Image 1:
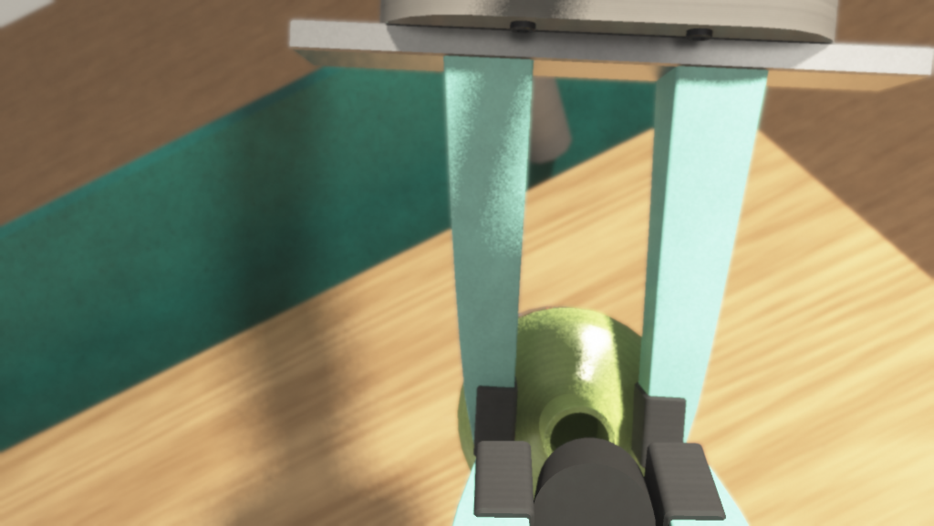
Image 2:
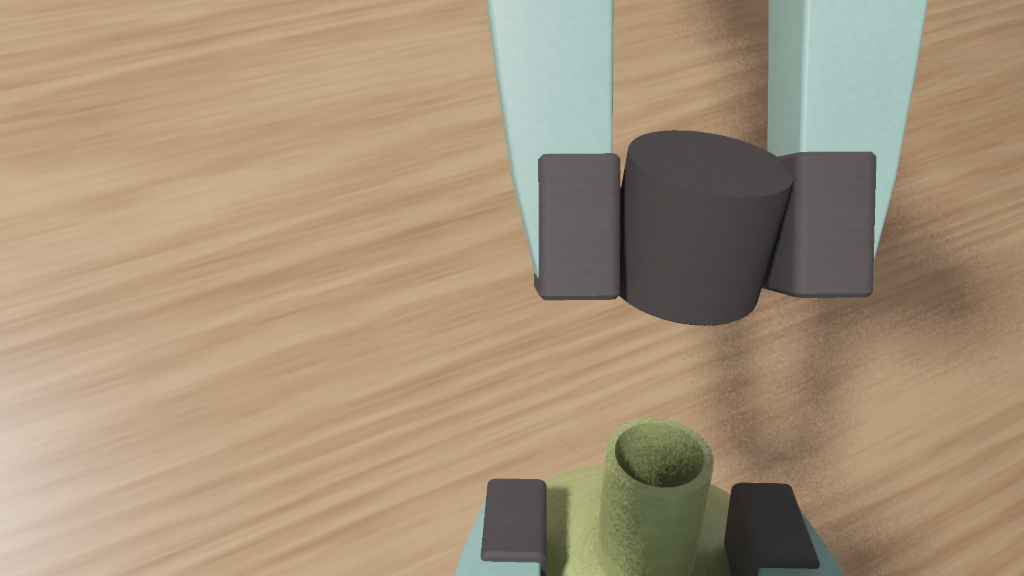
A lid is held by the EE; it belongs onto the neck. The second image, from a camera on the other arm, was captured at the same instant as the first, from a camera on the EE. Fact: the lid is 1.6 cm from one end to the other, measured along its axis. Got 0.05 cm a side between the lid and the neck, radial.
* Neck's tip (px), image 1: (579, 442)
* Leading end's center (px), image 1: (591, 491)
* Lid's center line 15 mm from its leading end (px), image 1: (592, 522)
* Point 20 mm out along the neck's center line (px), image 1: (591, 464)
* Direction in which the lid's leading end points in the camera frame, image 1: [0.15, -0.01, 0.99]
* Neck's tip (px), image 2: (659, 453)
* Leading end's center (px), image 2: (680, 284)
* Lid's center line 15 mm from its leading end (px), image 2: (708, 167)
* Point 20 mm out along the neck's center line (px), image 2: (676, 333)
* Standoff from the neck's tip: 24.7 mm
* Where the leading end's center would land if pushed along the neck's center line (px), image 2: (659, 434)
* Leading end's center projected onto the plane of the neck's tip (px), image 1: (577, 460)
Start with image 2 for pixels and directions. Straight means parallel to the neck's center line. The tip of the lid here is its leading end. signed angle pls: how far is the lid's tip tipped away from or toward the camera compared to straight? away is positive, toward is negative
-5°
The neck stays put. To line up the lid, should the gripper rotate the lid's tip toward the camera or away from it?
Rotate the tip 5° away from the camera.
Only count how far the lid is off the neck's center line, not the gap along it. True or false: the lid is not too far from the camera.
False
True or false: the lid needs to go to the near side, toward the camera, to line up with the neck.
True
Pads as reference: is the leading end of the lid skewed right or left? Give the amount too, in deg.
Left, 6°
